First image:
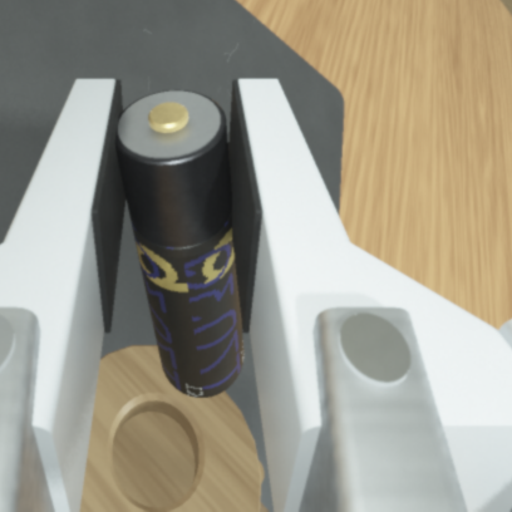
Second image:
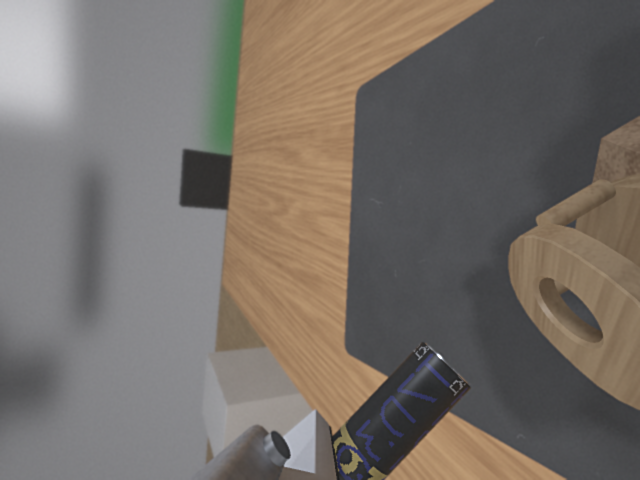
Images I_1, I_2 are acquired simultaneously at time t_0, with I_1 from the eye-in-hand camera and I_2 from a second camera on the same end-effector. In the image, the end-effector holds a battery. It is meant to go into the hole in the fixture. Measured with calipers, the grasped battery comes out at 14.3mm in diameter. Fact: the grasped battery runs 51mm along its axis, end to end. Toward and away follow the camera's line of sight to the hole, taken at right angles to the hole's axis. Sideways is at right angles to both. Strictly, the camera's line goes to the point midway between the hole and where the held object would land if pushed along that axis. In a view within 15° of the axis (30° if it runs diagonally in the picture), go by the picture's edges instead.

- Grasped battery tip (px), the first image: (202, 352)
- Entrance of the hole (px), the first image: (156, 447)
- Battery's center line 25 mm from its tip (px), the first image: (188, 254)
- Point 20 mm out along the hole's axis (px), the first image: (174, 391)
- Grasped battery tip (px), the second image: (446, 363)
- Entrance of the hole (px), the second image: (564, 311)
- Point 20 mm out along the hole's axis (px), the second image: (491, 355)
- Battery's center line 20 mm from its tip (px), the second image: (388, 424)
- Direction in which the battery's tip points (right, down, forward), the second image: [0.69, -0.72, 0.01]
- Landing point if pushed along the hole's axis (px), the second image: (553, 298)
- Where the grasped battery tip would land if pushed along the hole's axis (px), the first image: (173, 439)

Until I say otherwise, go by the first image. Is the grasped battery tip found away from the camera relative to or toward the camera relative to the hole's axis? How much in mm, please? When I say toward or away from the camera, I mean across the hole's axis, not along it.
Away, 2.5 mm

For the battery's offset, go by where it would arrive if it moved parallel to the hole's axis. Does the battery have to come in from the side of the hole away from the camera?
Yes

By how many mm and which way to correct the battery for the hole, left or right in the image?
2.5 mm left

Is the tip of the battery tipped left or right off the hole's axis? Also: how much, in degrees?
Right, 15 degrees

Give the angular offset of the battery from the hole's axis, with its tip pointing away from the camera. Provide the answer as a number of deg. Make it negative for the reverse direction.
6

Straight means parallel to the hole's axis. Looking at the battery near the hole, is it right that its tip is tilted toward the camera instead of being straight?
No

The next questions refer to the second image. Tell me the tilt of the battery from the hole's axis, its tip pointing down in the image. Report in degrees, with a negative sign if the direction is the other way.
-14

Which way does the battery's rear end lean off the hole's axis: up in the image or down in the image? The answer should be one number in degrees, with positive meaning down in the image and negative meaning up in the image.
14
